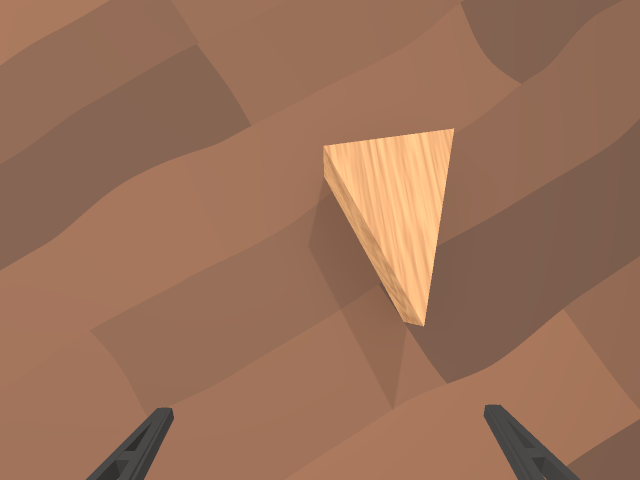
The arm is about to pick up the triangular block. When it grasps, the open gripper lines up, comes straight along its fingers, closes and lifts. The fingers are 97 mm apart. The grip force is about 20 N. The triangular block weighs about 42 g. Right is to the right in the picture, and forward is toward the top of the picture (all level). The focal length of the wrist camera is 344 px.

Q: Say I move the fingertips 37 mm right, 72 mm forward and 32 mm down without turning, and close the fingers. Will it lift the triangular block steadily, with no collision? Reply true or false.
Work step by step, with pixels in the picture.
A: Open fingertips: [300, 214] and [521, 210]
Their height above the table: 18 mm
Way in: clear.
The fingers overlap it by 19 mm from their tips.
Width at the pads: 34 mm
Once gripped, the pads press on it about 20° from head-on.
Weight: about 42 g
Center of mass: [391, 207]
The pads can hold that.
Answer: true
